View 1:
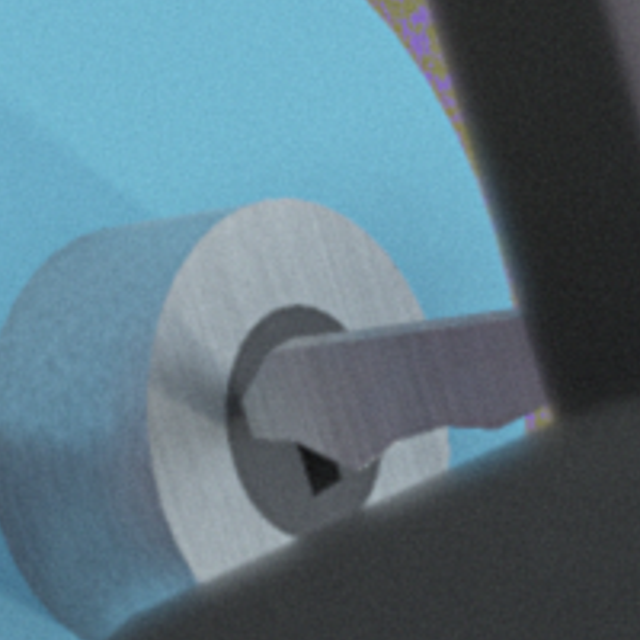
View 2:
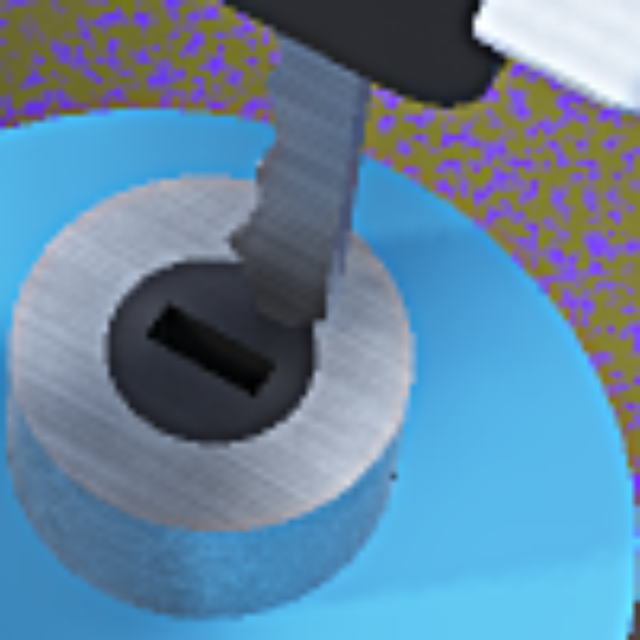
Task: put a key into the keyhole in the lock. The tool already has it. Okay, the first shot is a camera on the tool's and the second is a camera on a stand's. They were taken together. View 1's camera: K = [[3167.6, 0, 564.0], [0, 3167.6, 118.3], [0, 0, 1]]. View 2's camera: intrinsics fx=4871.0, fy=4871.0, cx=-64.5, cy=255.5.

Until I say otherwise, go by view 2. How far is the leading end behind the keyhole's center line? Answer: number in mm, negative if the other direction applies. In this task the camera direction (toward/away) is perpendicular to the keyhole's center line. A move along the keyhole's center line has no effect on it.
3

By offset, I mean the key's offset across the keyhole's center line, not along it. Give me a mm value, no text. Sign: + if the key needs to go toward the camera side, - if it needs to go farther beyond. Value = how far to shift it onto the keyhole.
3

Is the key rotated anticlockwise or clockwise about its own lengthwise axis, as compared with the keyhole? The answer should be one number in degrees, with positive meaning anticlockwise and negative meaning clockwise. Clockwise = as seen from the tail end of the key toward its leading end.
0
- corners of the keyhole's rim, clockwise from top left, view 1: (270, 363), (300, 346), (341, 479), (312, 498)
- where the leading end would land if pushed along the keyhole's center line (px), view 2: (277, 313)

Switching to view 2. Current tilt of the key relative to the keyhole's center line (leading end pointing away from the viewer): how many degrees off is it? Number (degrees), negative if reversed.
0

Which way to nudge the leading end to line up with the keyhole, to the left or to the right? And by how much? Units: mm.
left, 4 mm
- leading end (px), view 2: (278, 305)
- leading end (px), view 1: (259, 412)
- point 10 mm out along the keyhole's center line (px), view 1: (444, 405)
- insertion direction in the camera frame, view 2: [0.00, 0.49, 0.87]
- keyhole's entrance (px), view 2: (211, 350)
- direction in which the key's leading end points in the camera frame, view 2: [0.00, 0.49, 0.87]
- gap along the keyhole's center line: 1 mm
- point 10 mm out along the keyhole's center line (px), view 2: (219, 272)
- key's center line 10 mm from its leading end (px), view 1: (399, 395)
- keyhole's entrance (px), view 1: (306, 422)
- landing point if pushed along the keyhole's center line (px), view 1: (245, 414)

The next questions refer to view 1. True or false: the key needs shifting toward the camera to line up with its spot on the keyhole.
False

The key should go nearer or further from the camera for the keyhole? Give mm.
Further, 5 mm.
